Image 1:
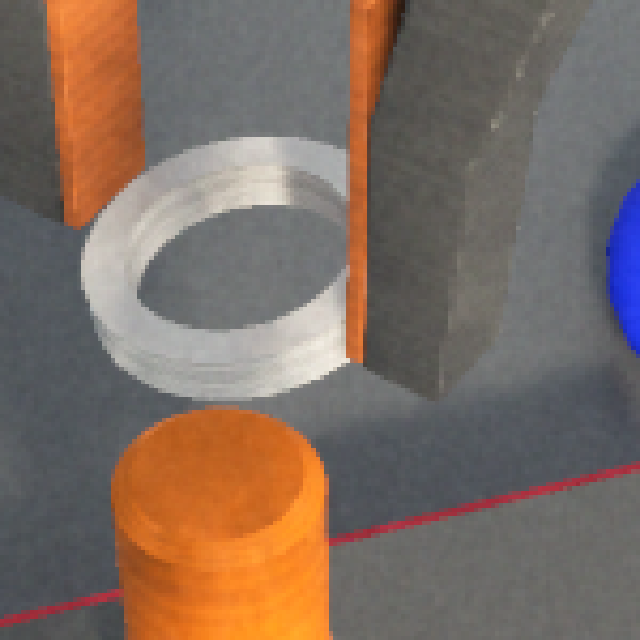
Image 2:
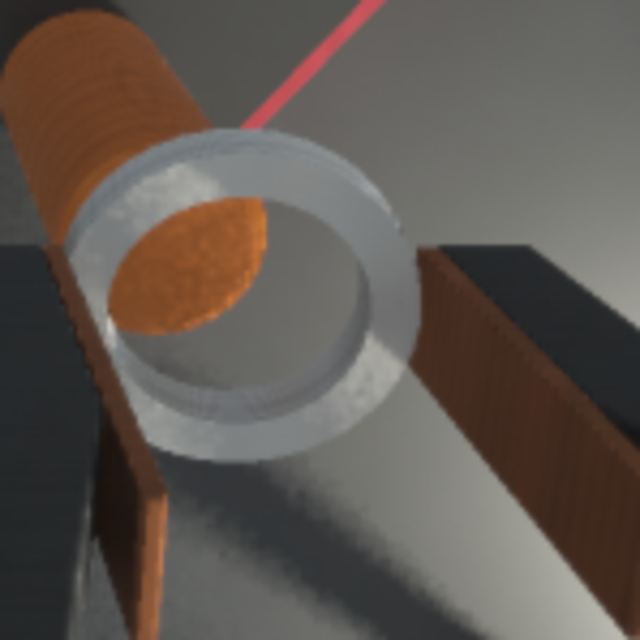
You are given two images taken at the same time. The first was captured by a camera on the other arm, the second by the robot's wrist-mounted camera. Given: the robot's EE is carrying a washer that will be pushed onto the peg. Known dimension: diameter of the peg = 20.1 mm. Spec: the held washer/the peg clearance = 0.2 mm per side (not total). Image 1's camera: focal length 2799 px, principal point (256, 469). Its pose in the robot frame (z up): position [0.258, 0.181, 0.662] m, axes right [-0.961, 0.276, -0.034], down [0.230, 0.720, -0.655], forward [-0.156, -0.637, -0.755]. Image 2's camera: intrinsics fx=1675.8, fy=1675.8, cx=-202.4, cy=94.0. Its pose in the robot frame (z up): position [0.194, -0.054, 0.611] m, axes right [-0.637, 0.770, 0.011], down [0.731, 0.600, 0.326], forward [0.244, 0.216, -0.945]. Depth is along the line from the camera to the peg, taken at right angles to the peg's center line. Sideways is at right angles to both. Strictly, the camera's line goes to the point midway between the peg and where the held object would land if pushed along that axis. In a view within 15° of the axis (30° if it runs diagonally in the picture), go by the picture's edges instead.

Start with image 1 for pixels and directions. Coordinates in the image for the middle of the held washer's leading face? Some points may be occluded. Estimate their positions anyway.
(249, 285)

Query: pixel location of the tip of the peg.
(217, 473)

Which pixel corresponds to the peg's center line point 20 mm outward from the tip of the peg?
(207, 322)

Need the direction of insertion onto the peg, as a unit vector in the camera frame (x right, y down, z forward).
[0.03, 0.66, 0.75]

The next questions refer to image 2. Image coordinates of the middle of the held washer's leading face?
(229, 283)

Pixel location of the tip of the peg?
(166, 248)

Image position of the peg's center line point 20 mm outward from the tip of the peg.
(219, 348)

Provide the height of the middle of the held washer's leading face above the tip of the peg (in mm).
19.8

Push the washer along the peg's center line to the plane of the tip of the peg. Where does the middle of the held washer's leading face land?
(175, 191)

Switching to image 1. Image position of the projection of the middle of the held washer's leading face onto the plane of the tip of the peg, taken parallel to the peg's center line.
(256, 435)

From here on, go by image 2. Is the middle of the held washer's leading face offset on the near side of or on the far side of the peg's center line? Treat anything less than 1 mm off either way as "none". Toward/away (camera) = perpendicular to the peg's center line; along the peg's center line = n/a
Near side

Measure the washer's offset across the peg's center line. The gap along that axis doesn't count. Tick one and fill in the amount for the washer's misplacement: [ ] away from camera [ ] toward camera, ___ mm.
Toward camera, 4.9 mm

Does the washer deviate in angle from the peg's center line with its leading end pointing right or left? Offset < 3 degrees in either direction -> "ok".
Right

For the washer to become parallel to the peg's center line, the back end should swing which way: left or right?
Right

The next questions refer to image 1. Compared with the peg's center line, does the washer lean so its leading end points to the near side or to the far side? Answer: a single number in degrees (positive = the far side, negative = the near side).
-1

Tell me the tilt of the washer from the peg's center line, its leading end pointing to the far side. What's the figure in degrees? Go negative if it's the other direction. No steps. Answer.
-1

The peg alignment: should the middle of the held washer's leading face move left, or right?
Left

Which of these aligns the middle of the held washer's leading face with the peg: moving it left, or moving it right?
Left

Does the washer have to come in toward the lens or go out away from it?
in

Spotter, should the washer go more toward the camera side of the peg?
Yes
